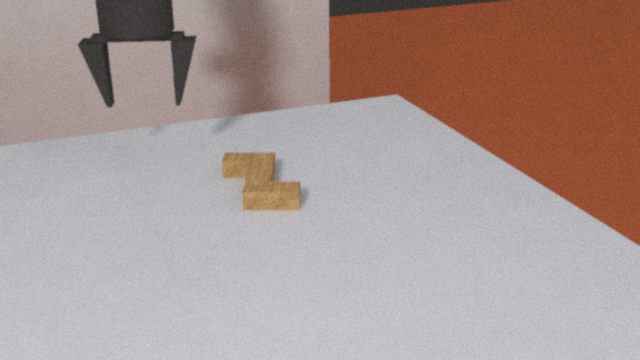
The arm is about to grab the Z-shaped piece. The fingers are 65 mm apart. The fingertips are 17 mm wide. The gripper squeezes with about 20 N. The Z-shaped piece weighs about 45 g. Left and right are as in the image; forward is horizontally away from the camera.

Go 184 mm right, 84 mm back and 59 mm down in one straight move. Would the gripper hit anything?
Yes.
